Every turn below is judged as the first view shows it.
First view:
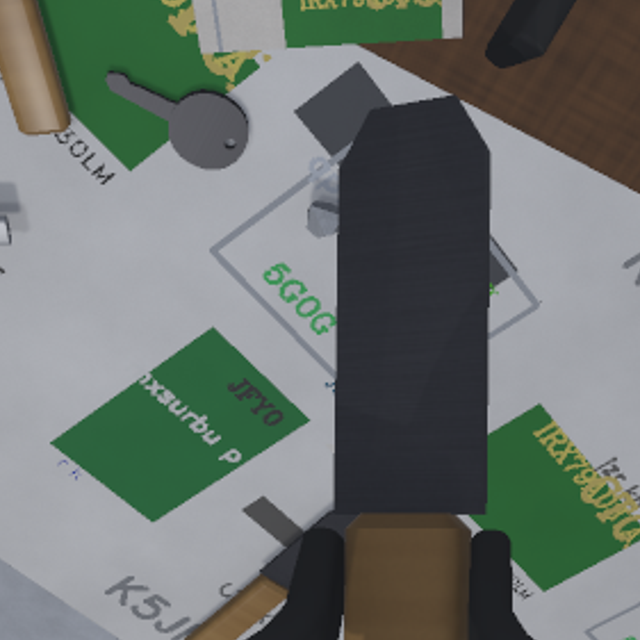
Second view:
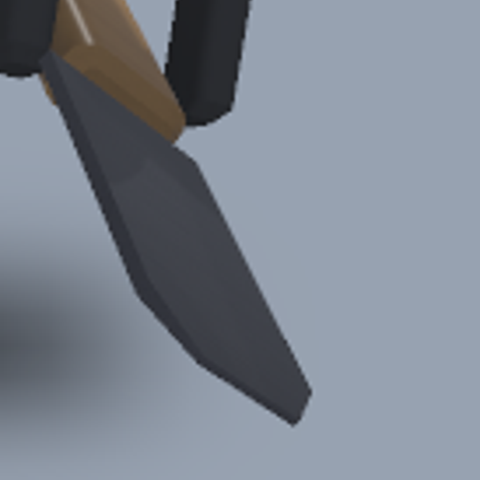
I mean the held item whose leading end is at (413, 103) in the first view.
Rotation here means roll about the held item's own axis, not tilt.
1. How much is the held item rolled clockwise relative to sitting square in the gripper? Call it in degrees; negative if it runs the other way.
-22
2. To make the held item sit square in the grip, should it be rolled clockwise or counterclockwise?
Clockwise
